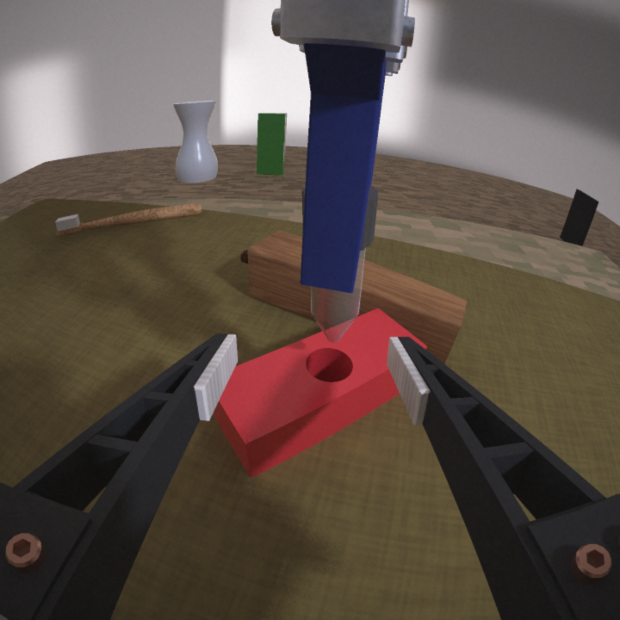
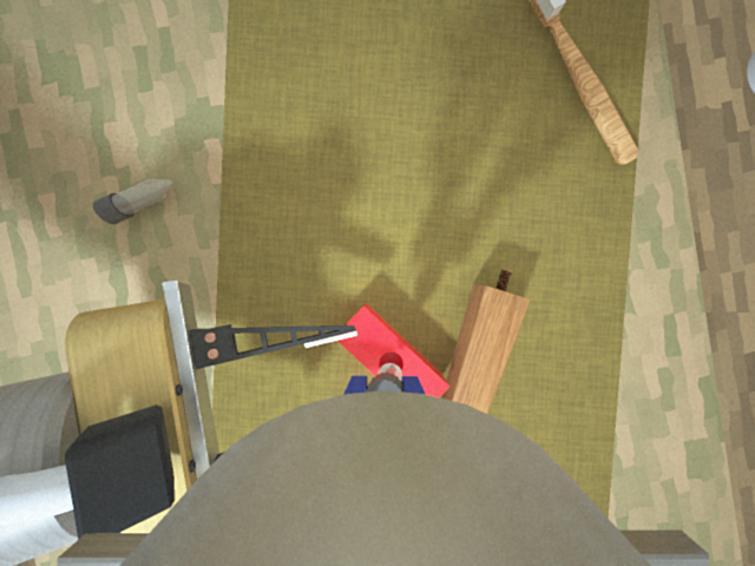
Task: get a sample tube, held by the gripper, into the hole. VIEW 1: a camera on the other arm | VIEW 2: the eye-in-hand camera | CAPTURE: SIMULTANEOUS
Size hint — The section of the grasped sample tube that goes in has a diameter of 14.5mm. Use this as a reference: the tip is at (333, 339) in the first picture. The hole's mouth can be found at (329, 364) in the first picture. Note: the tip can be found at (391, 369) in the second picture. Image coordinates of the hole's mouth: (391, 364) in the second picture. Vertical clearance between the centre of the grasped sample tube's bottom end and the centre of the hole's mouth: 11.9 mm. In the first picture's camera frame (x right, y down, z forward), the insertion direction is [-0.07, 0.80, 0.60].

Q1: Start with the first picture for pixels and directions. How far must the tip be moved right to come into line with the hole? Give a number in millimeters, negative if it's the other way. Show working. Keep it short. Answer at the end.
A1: Tip at (333, 339), hole at (329, 364)
Gap along the axis ≈ 11.9 mm
Pushed straight in, it lands at (329, 364)
Its miss has a component of 0.0 px right
Scale that way ≈ 2.85 px/mm
Offset = 0.0 / 2.85 = 0.0 mm
Answer: 0.0
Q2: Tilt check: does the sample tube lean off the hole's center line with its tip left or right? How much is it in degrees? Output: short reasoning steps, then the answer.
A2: Tip at (333, 339)
10 mm back along its center line: (334, 316)
If it were straight, that would be at (336, 314)
The difference has a component of 2.0 px left
At about 3.24 px/mm, that's 2.0 / 3.24 = 0.6 mm
Its rear end leans asin(0.6 / 10) = 3° that way, so its tip points right
Answer: right, 3°
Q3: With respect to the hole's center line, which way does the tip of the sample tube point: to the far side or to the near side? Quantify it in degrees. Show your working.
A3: Tip at (333, 339)
10 mm back along its center line: (334, 316)
If it were straight, that would be at (336, 314)
The difference has a component of 1.9 px to the near side
At about 1.97 px/mm, that's 1.9 / 1.97 = 1.0 mm
Its rear end leans asin(1.0 / 10) = 6° that way, so its tip points to the far side
Answer: far side, 6°
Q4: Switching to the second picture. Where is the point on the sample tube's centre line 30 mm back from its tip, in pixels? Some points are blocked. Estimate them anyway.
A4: (387, 384)
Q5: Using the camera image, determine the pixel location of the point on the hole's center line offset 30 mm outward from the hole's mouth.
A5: (392, 380)
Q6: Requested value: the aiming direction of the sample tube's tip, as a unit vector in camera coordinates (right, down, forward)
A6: [0.09, 0.03, 1.00]
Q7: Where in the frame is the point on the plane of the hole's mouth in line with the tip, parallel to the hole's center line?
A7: (391, 364)
